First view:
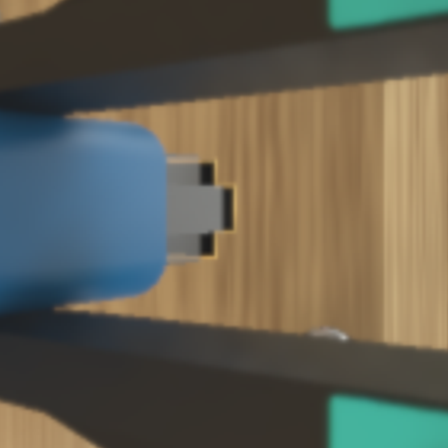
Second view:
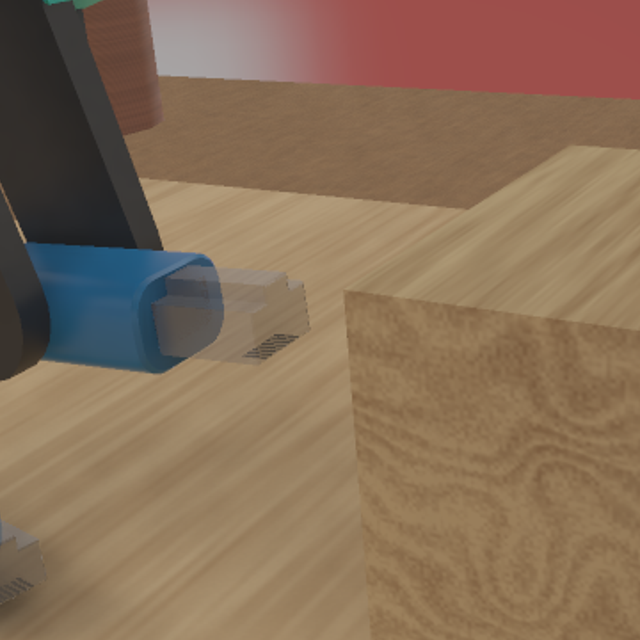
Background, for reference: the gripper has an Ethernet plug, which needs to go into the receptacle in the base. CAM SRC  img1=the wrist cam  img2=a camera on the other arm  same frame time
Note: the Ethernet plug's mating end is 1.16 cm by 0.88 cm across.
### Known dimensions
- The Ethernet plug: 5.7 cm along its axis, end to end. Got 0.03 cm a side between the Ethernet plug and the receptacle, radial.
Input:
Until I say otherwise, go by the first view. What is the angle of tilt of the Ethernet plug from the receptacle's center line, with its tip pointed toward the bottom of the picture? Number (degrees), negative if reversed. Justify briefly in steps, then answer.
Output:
Tip at (169, 208)
30 mm back along its center line: (28, 211)
If it were straight, that would be at (46, 208)
The difference has a component of 3.2 px toward the bottom of the picture
At about 10.76 px/mm, that's 3.2 / 10.76 = 0.3 mm
Its tail end leans asin(0.3 / 30) = 1° that way, so its tip points toward the top of the picture
Answer: -1
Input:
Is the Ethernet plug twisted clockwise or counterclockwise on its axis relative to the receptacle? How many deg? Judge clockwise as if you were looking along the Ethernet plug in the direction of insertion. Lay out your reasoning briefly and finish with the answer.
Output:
Across its tip, its midline runs from (169, 157) to (169, 260)
Matched to the receptacle, that would run from (169, 157) to (169, 260)
So it's rolled about 0°
Answer: 0°
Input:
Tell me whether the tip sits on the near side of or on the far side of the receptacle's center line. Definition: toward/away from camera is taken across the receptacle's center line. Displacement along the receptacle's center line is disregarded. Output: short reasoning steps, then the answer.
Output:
The first view: tip at (169, 208), receptacle at (183, 209)
The second view: tip at (282, 322), receptacle at (458, 400)
Let g be the gap along the axis, d the offset away from the first view's camera, and s the offset downward in the first view
s ≈ 0.0 mm
In the first view it looks 1.4 mm out along the axis: 0.32 g + 0.95 d = 1.4
In the second view it looks 22.5 mm out along the axis: 0.91 g - 0.19 d + 0.36 s = 22.5
Solving: g = 23.4 mm, d = -6.4 mm
Answer: near side
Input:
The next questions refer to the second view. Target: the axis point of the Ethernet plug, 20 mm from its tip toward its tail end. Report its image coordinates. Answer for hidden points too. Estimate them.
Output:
(151, 310)
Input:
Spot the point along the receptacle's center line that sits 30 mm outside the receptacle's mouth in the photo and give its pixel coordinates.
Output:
(242, 362)
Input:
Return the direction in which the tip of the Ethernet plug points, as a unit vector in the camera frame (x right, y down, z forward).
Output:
[0.88, 0.11, -0.46]
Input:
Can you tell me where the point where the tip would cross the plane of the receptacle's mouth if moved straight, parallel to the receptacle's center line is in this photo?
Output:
(456, 349)
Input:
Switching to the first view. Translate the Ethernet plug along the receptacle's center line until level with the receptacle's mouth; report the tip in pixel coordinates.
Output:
(238, 209)
